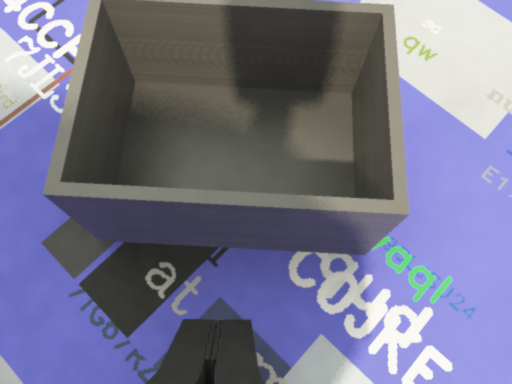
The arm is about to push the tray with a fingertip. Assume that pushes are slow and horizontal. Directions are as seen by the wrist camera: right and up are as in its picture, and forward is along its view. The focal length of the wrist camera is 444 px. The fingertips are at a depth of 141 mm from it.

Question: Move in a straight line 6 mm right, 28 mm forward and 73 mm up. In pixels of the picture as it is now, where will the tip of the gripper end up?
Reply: (239, 130)

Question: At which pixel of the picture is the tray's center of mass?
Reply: (237, 137)

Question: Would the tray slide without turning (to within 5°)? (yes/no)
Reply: yes

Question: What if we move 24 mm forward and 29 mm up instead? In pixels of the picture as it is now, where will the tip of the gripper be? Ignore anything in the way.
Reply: (222, 247)
